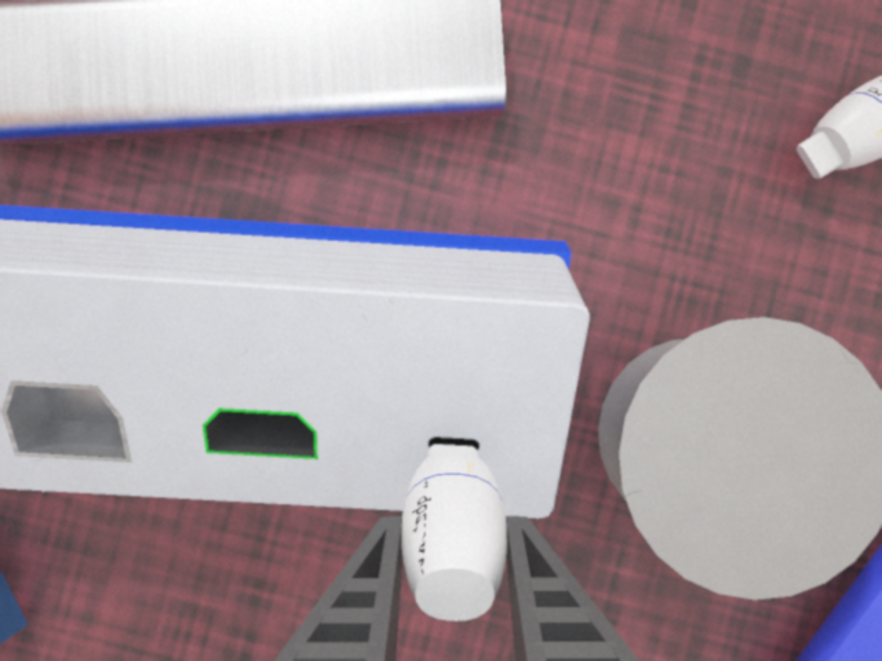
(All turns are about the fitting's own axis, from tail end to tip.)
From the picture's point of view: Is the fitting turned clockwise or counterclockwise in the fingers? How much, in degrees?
4.7° clockwise
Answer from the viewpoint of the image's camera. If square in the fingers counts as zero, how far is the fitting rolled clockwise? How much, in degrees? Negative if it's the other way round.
4.7
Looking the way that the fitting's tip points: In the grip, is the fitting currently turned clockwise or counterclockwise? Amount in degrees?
4.7° clockwise
